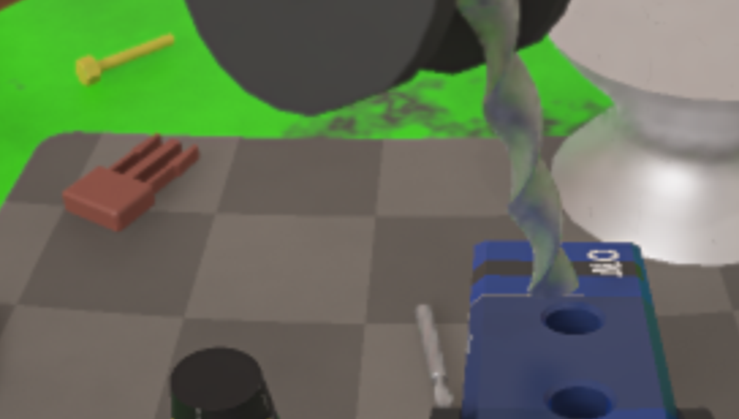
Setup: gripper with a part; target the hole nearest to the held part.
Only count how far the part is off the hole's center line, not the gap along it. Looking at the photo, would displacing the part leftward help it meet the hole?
No

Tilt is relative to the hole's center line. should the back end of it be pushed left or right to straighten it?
right

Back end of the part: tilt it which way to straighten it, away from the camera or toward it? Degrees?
Away from the camera, 23.3°

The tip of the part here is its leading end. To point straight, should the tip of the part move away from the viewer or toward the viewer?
toward

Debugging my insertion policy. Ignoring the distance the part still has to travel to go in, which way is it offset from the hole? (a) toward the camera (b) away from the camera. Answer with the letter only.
a

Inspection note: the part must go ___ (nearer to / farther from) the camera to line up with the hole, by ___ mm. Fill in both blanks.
Farther from, 2.3 mm
